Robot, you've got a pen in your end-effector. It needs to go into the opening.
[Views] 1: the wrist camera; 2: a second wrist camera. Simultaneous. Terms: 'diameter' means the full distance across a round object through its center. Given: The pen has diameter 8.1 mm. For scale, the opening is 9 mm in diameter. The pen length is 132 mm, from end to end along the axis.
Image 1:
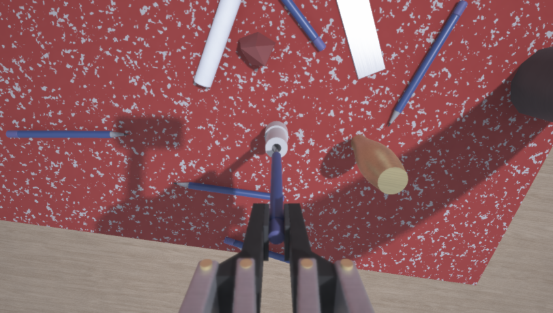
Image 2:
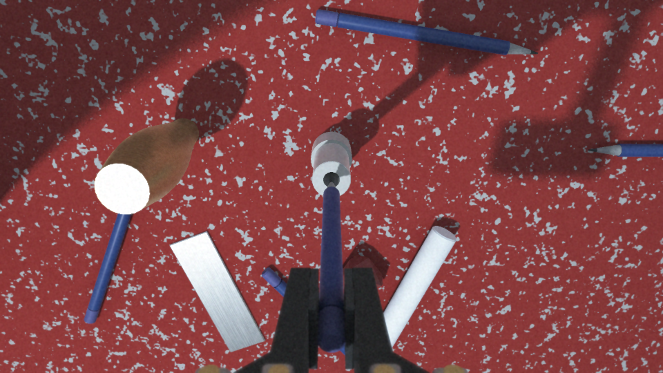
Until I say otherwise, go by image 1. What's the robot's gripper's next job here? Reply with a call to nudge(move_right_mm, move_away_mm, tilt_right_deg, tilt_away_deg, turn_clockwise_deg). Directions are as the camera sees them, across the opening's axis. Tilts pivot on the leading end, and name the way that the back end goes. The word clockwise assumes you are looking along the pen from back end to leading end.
nudge(0.0, 0.0, 0, 0, 0)
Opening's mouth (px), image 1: (276, 148)
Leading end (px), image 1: (276, 148)
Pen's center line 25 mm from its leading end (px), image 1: (276, 158)
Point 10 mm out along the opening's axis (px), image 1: (276, 151)
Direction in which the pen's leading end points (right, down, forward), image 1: [0.00, -0.36, 0.93]
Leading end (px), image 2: (331, 181)
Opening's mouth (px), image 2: (331, 179)
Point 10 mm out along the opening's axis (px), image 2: (331, 186)
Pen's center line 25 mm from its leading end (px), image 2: (331, 199)
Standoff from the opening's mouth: 1.9 mm
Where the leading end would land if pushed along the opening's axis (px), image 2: (331, 179)
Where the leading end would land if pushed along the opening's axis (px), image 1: (276, 148)
